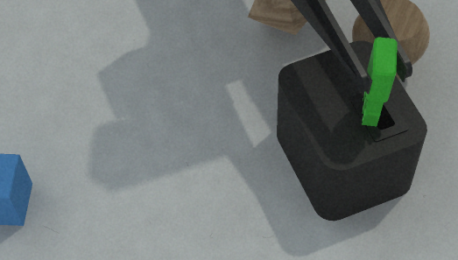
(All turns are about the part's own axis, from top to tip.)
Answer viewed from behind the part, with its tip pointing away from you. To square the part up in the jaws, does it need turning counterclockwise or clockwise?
counterclockwise
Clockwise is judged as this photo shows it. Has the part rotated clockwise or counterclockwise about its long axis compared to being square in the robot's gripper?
clockwise
